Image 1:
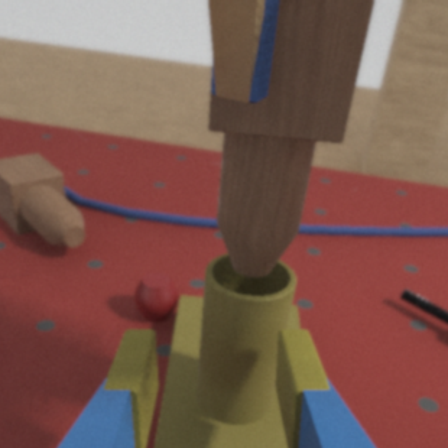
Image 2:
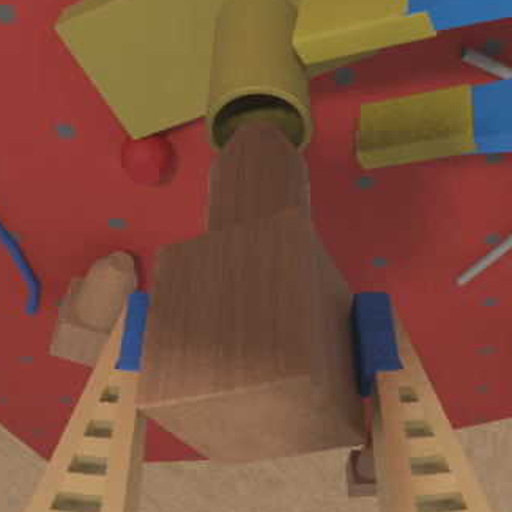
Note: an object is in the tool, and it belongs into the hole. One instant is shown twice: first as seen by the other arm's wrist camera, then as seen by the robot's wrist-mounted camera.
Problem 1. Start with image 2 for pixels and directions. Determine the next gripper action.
It's lined up and straight, so slide it straight in.
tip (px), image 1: [252, 266]
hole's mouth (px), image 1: [251, 273]
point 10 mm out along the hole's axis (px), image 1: [255, 243]
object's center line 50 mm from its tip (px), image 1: [278, 76]
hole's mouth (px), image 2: [258, 130]
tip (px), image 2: [258, 137]
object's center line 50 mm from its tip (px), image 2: [258, 308]
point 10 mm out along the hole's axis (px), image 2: [258, 158]
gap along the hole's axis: 2 mm
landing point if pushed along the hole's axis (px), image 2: [258, 130]
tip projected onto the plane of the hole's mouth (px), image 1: [251, 273]
